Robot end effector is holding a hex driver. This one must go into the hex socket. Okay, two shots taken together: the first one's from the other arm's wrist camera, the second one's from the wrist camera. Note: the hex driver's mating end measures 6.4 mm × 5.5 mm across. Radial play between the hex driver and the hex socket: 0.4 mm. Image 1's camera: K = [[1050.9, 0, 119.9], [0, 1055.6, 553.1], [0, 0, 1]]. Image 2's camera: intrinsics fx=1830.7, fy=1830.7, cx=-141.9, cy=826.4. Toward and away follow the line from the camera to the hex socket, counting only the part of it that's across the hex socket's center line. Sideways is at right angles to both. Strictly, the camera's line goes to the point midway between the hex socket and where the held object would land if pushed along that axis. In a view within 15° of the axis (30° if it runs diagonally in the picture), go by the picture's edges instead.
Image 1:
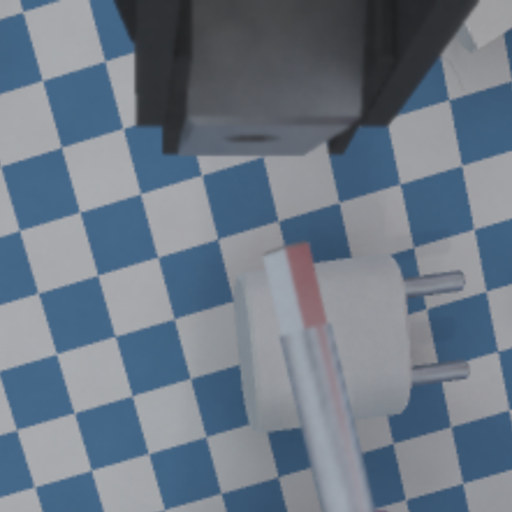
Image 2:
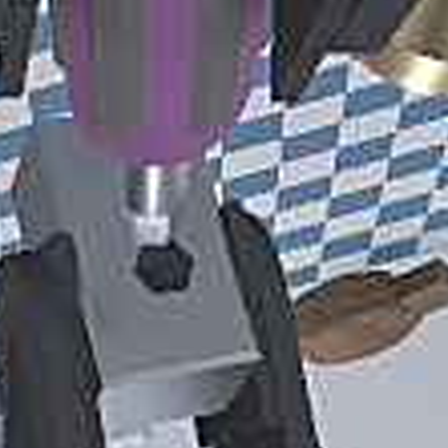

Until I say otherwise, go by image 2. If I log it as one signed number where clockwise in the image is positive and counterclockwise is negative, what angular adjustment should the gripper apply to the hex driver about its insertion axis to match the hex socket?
-19°

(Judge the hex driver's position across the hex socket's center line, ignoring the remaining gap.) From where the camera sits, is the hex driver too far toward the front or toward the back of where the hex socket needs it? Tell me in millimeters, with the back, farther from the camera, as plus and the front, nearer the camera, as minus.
-3 mm

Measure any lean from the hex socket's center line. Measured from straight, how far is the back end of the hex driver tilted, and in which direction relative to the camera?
15°, toward the camera

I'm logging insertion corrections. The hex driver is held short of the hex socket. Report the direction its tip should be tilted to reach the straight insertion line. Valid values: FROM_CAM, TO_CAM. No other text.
TO_CAM

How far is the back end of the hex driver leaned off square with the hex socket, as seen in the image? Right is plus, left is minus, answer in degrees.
-7°

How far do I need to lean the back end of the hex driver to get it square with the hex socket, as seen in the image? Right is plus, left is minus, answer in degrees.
7°

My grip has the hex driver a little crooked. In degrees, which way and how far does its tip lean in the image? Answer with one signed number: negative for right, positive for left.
-7°

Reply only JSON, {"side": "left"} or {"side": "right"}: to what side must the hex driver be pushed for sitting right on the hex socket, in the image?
{"side": "right"}

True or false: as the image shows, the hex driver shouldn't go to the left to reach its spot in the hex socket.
True
